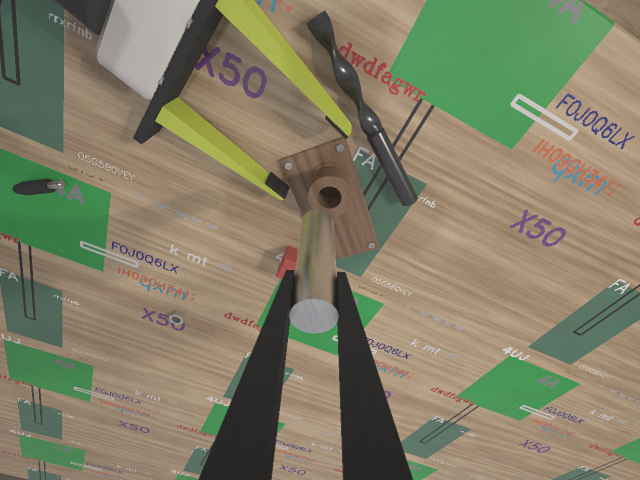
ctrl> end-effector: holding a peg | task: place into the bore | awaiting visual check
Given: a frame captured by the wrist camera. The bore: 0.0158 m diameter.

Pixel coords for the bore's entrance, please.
[329, 197]
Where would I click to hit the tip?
[317, 223]
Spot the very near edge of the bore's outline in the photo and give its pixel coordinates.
[330, 186]
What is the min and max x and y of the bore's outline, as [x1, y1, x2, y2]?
[317, 186, 341, 208]
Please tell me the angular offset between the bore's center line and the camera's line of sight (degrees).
24
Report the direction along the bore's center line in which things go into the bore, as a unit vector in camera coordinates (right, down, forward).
[0.05, -0.53, 0.85]
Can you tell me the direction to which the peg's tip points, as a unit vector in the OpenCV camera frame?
[0.01, -0.55, 0.84]
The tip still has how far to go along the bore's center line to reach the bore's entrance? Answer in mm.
57.3 mm
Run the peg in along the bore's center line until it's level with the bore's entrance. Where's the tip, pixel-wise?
[323, 180]
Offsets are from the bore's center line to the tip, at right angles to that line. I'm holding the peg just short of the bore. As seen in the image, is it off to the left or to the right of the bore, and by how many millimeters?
To the left, 5.2 mm
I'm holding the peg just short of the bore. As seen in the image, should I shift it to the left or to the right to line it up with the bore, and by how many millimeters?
To the right, 5.2 mm
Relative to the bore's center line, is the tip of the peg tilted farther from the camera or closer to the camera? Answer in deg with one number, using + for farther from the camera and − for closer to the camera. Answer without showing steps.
-1
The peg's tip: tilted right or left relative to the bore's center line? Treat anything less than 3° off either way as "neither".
neither
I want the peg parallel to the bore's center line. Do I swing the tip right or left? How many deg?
2° right
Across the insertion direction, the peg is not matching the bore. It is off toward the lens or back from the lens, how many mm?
Toward the lens, 11.5 mm.
